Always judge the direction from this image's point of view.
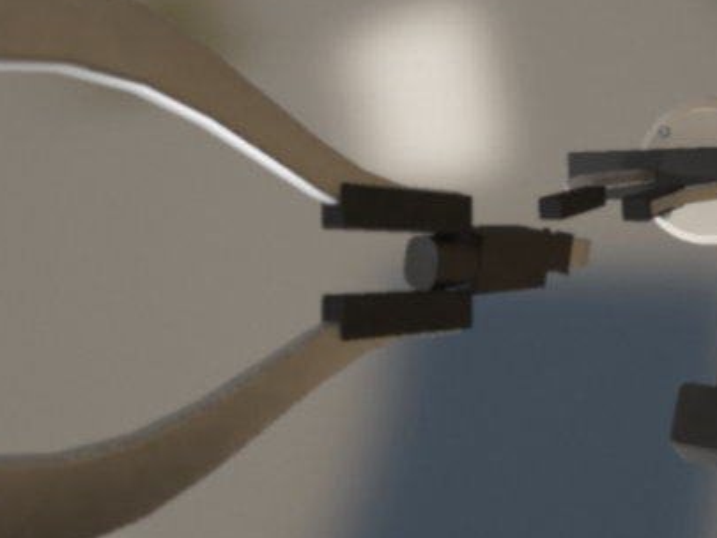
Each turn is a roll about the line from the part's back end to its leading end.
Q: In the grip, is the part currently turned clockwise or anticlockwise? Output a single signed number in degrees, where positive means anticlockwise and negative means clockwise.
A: -12
